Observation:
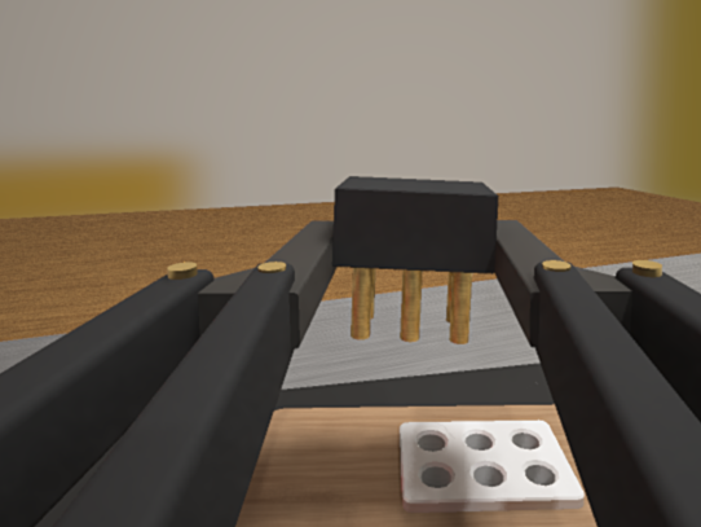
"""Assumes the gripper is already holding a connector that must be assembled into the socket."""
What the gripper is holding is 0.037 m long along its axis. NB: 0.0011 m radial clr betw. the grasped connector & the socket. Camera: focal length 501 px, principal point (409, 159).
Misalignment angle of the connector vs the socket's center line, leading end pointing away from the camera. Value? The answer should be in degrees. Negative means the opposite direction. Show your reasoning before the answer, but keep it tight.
If it were straight, the connector would be seen about 66° from end-on
It's seen about 67° from end-on
Its tail end leans 67 - 66 = 1° farther from the camera, so its leading end points closer to the camera
Answer: -1
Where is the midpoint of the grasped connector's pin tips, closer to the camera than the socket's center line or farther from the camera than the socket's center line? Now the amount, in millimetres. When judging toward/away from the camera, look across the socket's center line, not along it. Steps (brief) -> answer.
Leading end at (409, 327), socket at (483, 455)
Gap along the axis ≈ 27.4 mm
Pushed straight in, it lands at (408, 429)
Its miss has a component of 20.7 px farther from the camera
Scale that way ≈ 2.59 px/mm
Offset = 20.7 / 2.59 = 8.0 mm
Answer: farther, 8.0 mm
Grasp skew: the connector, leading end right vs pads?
no
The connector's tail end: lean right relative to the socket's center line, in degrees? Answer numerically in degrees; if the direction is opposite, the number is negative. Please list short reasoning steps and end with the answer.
Leading end at (409, 327)
30 mm back along its center line: (415, 211)
If it were straight, that would be at (411, 211)
The difference has a component of 3.3 px right
At about 3.99 px/mm, that's 3.3 / 3.99 = 0.8 mm
Its tail end leans asin(0.8 / 30) = 2° that way, so its leading end points left
Answer: 2
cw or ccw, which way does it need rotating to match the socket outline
ccw
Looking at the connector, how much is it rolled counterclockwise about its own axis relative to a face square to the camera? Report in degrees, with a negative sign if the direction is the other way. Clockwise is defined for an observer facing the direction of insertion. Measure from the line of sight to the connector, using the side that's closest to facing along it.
1
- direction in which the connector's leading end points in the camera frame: [-0.04, 1.00, 0.07]
